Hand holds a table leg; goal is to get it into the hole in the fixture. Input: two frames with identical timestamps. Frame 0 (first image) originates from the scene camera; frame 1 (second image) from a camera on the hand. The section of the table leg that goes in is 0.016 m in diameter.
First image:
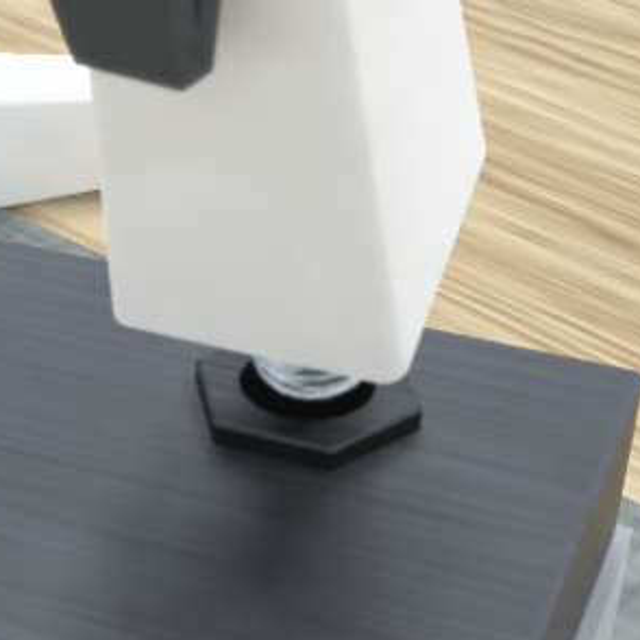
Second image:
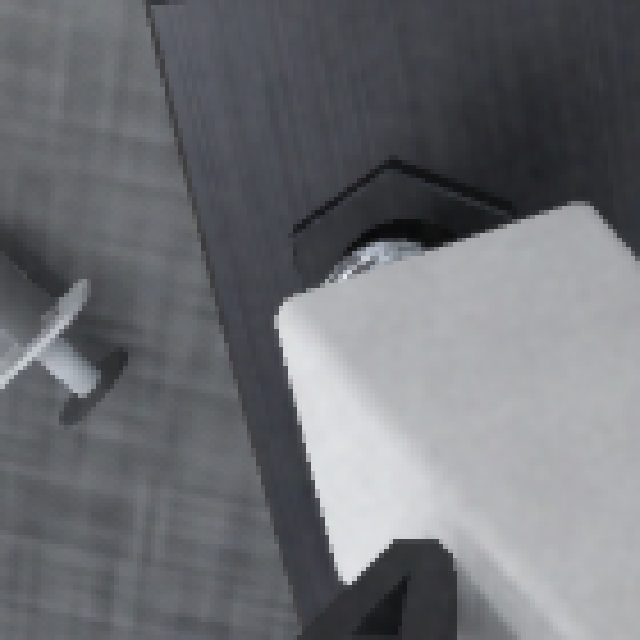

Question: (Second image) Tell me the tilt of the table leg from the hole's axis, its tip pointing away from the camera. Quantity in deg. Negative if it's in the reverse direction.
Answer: +9.8
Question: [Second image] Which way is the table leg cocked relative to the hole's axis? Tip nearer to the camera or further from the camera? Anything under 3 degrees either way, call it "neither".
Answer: Further
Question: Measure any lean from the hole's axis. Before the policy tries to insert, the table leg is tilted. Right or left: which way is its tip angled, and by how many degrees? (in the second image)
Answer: Left, 24.5 degrees
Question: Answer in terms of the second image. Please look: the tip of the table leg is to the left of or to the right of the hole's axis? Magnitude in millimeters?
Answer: 3 mm left
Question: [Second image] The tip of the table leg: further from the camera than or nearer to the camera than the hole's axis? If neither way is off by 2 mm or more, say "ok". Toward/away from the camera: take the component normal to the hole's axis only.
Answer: ok
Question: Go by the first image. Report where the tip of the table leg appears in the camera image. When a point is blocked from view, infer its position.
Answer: [315, 347]
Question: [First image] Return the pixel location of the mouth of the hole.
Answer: [306, 382]
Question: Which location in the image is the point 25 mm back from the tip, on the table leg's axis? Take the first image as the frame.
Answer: [298, 223]
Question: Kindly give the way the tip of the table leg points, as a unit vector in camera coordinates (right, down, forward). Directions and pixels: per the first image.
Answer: [0.21, 0.47, 0.86]
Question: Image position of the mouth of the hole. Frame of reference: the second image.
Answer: [410, 285]
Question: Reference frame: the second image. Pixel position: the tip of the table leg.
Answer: [382, 303]
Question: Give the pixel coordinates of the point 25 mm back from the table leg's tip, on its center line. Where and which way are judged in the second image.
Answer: [470, 402]
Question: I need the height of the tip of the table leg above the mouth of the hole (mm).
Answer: 3
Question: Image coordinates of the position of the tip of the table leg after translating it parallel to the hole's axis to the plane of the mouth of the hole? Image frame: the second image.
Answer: [385, 288]
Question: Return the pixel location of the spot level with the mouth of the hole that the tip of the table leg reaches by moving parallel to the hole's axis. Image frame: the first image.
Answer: [314, 370]
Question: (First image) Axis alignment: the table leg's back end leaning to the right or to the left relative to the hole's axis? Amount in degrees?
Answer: 6.6 degrees left
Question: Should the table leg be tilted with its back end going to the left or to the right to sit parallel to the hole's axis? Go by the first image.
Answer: Right
